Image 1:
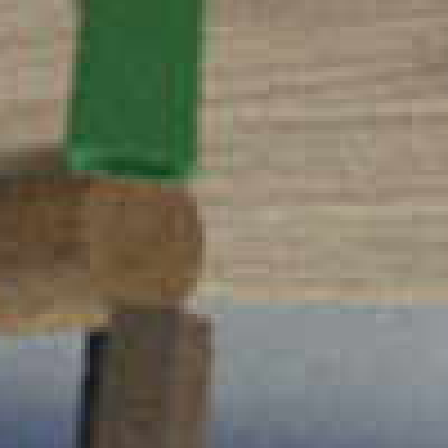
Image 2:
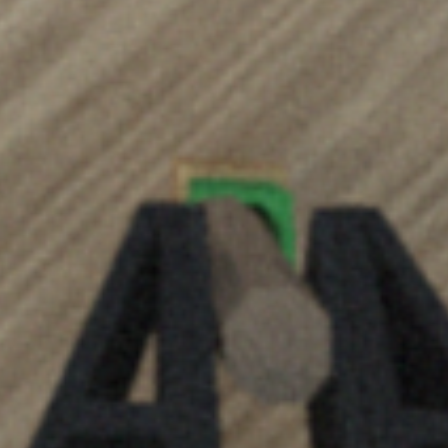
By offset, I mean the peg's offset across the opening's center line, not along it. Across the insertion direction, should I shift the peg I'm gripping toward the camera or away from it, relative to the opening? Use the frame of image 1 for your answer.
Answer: I should shift it toward the camera.
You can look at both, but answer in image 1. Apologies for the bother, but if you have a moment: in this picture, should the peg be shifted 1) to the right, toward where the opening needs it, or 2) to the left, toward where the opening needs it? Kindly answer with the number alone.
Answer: 2
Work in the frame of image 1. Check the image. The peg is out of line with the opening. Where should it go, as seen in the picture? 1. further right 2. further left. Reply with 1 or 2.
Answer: 2
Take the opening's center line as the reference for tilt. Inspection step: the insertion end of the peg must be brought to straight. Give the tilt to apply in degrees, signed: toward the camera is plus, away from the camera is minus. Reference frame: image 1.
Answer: 5.9°
